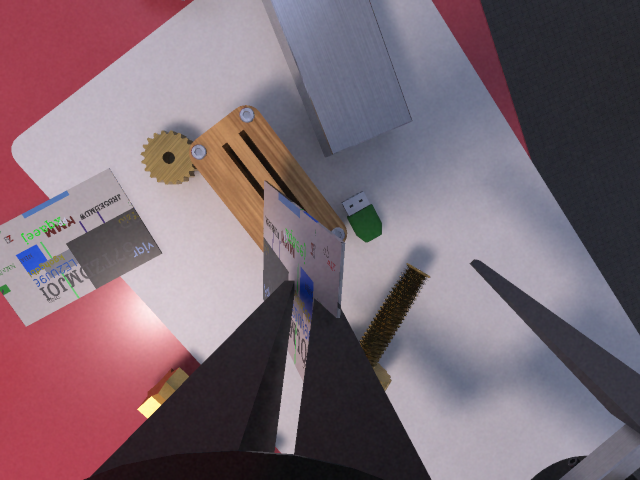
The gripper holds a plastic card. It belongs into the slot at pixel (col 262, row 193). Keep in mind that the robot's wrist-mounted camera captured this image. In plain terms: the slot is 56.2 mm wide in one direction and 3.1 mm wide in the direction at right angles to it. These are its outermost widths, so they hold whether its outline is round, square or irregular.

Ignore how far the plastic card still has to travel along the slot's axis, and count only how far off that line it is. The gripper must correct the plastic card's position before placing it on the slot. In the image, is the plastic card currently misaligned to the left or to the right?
To the right
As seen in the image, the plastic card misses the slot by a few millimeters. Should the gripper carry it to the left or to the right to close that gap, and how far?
To the left, 1 mm
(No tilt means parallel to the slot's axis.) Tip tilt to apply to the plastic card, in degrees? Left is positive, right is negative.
-15°
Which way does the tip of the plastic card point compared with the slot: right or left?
Left
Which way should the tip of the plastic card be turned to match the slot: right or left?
Right
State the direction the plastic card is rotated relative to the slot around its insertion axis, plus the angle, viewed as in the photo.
clockwise, 38°
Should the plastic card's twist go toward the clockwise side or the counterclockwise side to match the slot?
counterclockwise
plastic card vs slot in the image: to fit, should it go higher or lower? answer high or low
high
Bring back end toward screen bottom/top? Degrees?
Toward screen top, 12°
